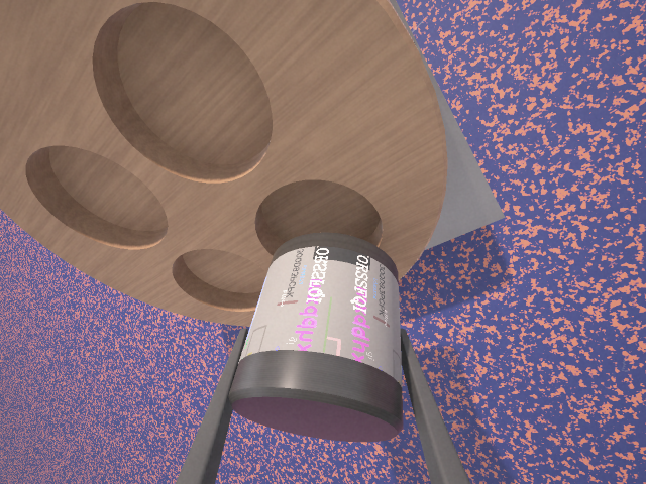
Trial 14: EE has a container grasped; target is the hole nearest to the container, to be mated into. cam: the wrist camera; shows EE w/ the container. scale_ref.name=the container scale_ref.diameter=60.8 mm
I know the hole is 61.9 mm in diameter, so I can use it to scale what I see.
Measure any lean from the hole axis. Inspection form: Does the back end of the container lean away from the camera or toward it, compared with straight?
The back end leans 3° away from the camera.
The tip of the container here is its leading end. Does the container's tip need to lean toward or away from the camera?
It needs to lean away from the camera.
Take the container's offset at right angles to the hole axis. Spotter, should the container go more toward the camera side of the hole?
Yes
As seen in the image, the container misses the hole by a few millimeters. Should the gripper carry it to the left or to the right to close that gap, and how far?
To the left, 9.3 mm
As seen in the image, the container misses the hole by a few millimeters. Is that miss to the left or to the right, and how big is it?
To the right, 9.3 mm
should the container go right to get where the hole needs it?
no
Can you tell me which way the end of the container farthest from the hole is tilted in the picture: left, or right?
Left
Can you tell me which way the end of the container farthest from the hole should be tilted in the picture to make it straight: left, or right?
Right
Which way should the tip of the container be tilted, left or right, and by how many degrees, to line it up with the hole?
Left, 3 degrees
